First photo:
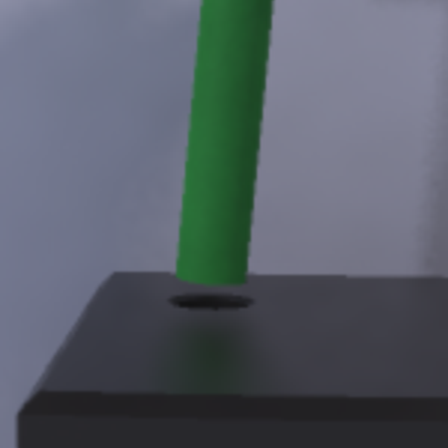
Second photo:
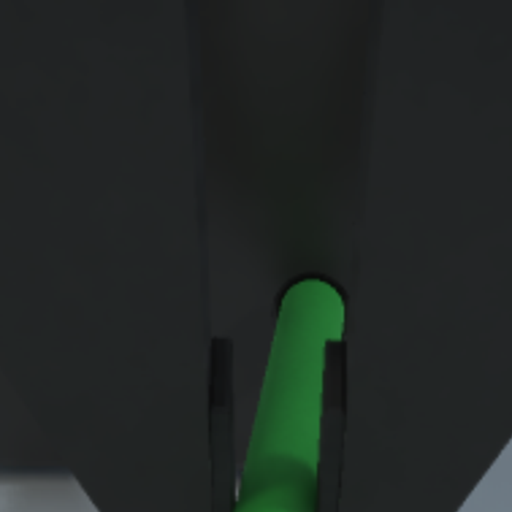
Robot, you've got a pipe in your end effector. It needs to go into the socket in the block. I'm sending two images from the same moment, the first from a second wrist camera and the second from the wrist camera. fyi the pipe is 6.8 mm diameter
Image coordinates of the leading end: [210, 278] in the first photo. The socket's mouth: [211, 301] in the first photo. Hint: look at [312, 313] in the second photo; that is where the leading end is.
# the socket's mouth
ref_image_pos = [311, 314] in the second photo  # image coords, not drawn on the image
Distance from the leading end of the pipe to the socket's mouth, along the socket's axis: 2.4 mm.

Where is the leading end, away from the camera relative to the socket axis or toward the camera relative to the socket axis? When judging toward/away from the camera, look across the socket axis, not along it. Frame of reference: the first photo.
Toward
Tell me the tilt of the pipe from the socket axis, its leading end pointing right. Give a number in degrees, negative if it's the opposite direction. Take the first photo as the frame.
-5
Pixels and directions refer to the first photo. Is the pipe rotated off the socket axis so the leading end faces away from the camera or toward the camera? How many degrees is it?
0°
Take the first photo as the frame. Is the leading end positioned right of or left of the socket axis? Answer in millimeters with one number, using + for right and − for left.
-0.1
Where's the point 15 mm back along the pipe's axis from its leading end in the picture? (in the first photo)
[225, 123]
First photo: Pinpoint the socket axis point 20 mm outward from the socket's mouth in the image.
[213, 94]
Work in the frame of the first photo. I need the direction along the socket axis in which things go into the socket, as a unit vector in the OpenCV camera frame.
[-0.02, 0.99, 0.14]
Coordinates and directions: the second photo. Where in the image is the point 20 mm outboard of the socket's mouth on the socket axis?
[313, 393]
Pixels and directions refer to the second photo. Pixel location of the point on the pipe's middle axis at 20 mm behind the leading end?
[297, 392]
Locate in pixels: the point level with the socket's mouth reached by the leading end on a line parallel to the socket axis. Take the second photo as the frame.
[312, 304]
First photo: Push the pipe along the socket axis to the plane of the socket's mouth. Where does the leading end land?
[210, 303]
